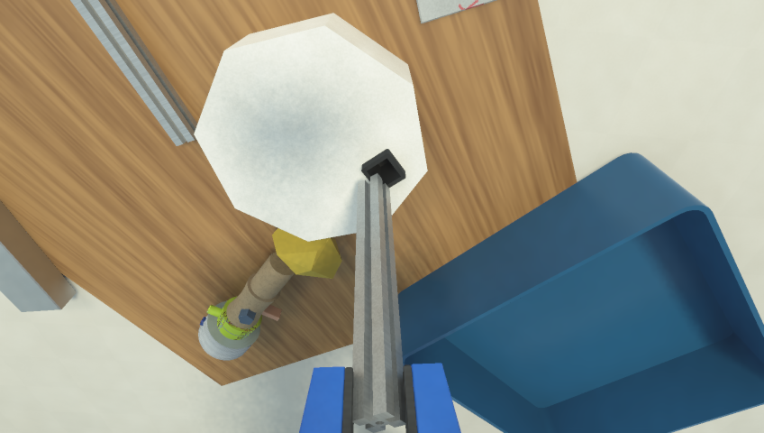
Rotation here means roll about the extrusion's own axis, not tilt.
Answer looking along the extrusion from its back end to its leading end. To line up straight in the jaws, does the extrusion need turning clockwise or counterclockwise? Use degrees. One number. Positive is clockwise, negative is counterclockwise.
31
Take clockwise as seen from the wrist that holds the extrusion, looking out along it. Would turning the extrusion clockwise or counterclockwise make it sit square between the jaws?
clockwise
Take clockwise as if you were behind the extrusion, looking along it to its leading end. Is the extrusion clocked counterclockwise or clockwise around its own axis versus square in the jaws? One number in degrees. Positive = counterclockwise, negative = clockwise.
31
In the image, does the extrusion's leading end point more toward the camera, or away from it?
away
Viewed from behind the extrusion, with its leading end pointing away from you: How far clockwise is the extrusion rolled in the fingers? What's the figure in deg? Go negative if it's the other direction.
-31
